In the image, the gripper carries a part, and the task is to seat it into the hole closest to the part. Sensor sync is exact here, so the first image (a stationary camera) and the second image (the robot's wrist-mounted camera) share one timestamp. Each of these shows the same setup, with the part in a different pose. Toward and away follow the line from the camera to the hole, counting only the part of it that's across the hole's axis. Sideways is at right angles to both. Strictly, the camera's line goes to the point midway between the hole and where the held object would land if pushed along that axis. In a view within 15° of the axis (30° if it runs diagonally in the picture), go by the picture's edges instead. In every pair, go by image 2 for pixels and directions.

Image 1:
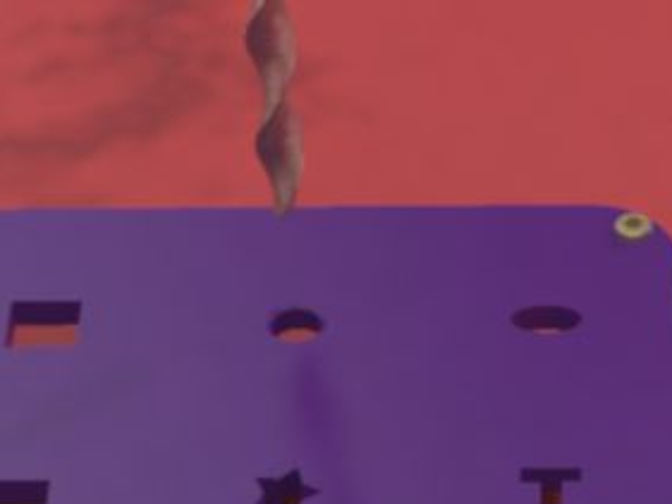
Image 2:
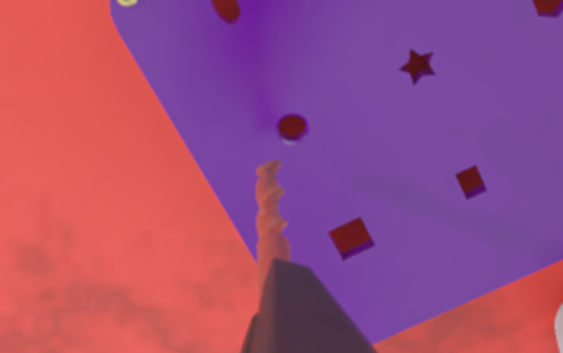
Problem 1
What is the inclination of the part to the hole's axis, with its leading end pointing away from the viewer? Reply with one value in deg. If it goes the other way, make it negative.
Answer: 0
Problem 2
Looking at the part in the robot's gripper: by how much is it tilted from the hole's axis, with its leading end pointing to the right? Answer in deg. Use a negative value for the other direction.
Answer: 0
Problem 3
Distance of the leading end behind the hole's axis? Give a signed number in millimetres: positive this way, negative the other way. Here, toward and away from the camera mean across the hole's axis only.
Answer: 3
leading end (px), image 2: [269, 167]
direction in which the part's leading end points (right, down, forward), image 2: [-0.04, -0.49, 0.87]

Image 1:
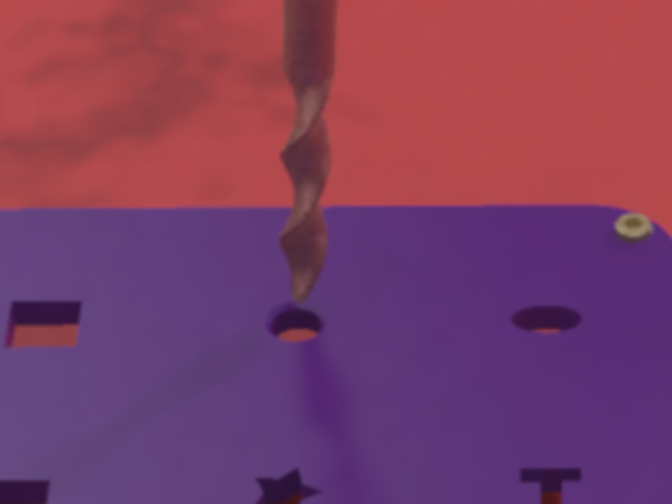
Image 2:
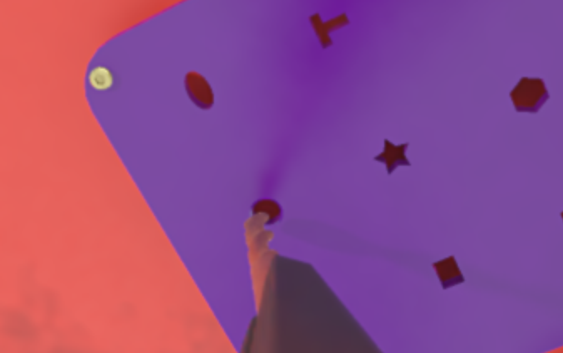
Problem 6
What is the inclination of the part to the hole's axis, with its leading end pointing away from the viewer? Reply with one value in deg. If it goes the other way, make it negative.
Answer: 11
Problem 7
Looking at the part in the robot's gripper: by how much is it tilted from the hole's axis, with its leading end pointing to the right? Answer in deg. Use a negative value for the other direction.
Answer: -5
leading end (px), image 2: [256, 220]
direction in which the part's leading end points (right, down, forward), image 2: [-0.08, -0.31, 0.95]

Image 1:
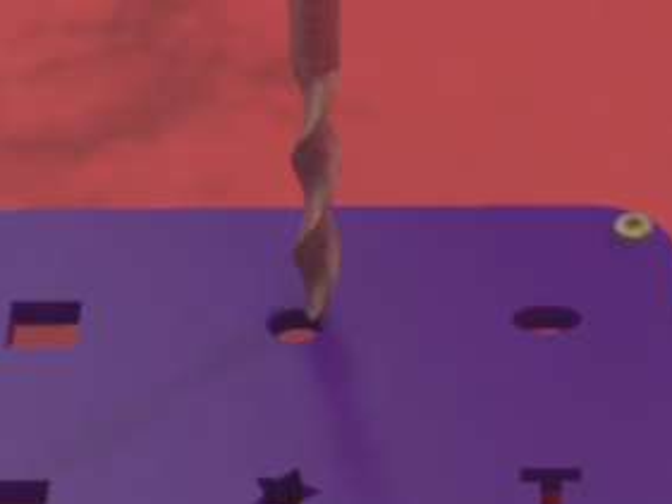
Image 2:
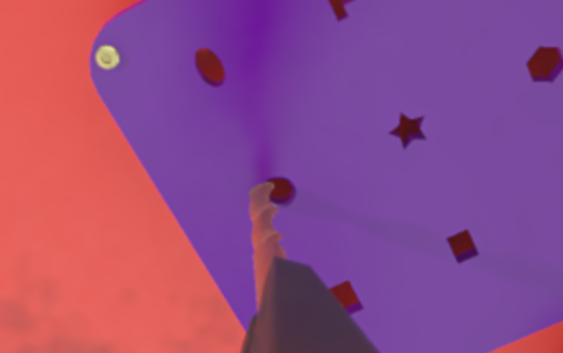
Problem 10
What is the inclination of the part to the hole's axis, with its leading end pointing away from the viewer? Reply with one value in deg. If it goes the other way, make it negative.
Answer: 5
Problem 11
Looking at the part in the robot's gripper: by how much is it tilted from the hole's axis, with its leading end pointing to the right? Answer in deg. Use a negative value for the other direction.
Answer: -2
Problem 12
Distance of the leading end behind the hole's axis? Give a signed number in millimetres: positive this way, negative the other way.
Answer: -1
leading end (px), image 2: [261, 189]
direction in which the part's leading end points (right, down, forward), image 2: [-0.06, -0.42, 0.91]

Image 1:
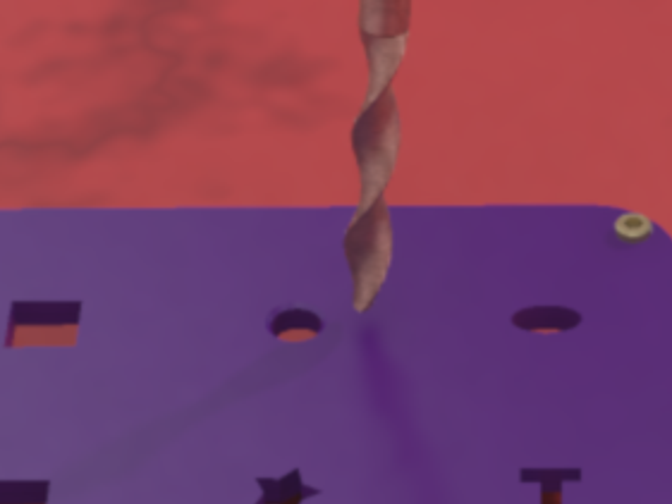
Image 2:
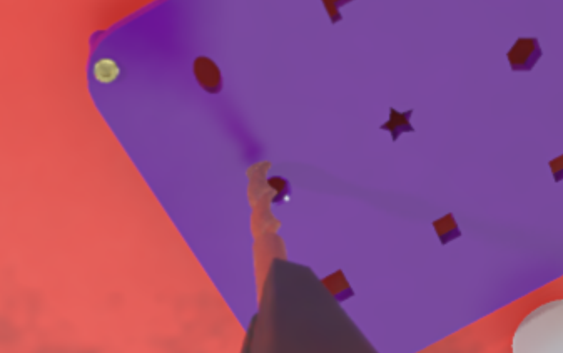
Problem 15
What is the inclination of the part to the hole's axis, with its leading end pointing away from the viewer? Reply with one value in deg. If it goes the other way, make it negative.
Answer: 6
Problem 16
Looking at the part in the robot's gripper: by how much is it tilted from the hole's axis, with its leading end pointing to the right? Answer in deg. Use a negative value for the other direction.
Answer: 6
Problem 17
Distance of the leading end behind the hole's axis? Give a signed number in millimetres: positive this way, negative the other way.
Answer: -8
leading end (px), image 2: [258, 168]
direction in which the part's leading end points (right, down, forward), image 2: [-0.07, -0.49, 0.87]

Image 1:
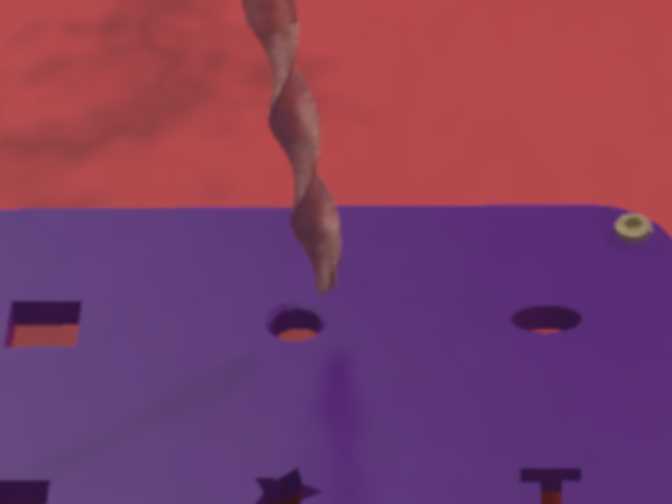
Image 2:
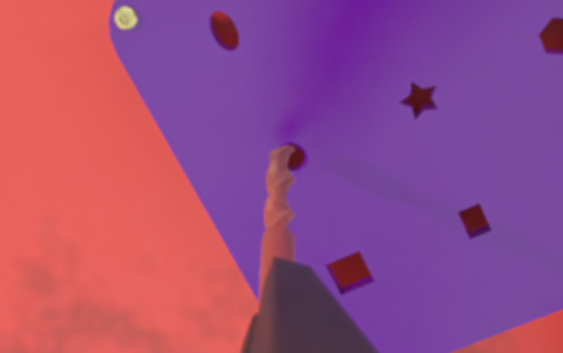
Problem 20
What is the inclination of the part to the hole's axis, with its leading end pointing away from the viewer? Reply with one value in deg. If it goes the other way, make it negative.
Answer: -4
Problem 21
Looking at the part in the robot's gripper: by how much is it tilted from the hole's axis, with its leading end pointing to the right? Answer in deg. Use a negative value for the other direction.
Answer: -4
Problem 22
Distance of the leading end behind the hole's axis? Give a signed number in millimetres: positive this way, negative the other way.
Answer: -3
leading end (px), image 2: [281, 152]
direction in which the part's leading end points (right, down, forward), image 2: [0.01, -0.54, 0.84]
